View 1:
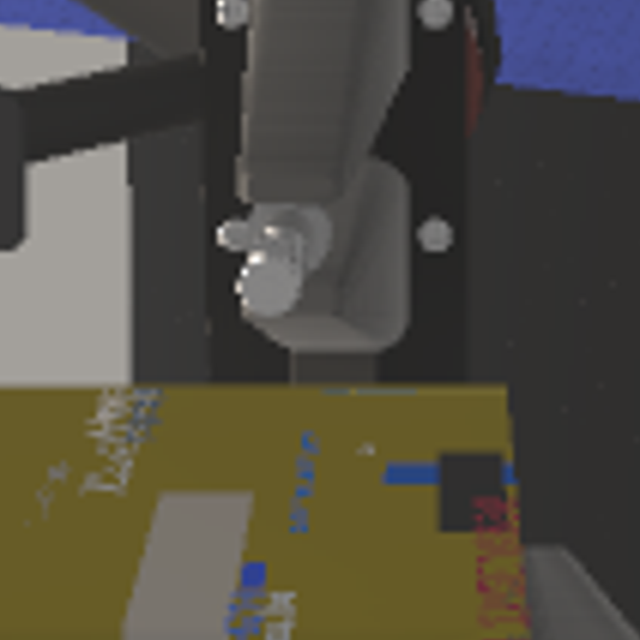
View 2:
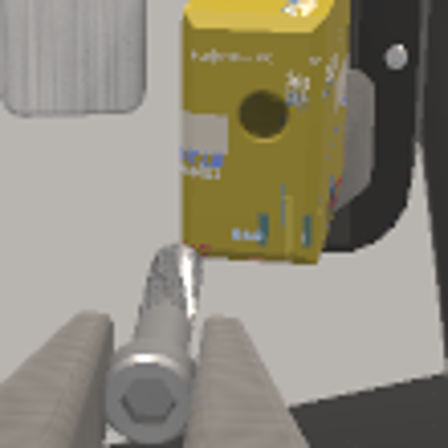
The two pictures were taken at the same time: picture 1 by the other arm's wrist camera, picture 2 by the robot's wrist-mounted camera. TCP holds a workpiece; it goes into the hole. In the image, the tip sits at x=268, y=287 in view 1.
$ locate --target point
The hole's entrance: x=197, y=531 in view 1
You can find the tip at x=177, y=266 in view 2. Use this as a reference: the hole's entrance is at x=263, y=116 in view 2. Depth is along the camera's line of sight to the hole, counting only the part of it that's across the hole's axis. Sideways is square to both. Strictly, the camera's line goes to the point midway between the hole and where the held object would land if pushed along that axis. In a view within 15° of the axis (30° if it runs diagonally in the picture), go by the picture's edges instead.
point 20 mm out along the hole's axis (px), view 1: x=217, y=444
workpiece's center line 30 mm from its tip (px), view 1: x=286, y=239
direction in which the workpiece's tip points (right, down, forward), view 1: [-0.01, 0.26, -0.97]
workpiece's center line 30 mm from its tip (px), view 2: x=154, y=371
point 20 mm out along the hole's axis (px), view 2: x=244, y=153
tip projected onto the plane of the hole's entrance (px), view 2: x=249, y=128
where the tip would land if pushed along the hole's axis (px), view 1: x=221, y=506

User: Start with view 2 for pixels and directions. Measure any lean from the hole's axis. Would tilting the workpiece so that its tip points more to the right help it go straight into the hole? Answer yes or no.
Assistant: yes

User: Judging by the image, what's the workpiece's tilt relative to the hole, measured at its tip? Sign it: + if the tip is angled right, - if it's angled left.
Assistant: -5°

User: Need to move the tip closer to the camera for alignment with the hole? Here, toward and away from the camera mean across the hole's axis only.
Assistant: yes

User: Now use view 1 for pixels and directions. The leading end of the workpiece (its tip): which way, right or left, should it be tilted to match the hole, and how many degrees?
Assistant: Right, 2°

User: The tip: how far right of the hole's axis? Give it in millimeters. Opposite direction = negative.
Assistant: 1.4

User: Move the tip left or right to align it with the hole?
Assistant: left
